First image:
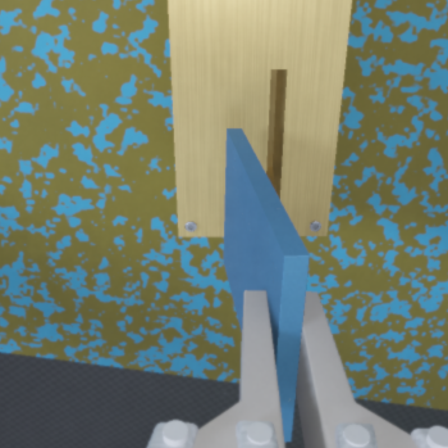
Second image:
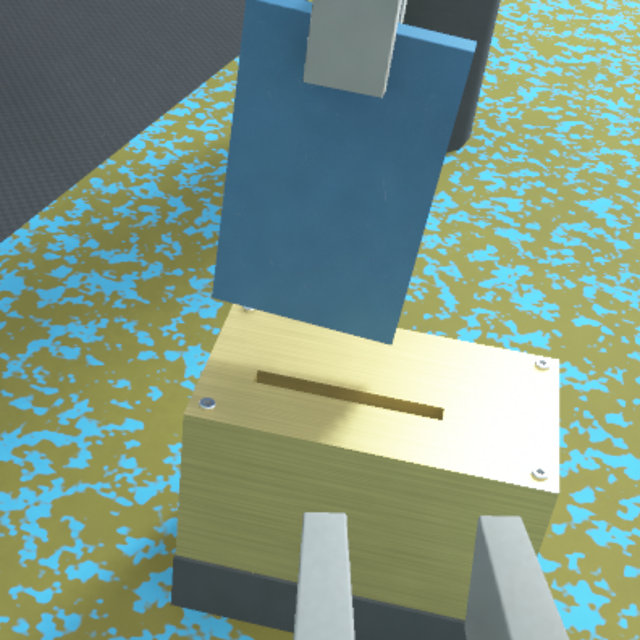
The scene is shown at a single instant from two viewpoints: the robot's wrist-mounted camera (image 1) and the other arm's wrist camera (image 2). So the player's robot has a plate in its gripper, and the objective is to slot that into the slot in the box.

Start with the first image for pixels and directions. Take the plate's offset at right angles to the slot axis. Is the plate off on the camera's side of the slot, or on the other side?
the other side
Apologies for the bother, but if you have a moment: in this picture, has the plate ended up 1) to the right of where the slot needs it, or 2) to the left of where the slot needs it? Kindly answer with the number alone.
2
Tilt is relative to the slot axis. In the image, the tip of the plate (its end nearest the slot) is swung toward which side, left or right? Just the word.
left
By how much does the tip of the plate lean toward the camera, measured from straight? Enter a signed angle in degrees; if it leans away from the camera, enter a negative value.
-2°
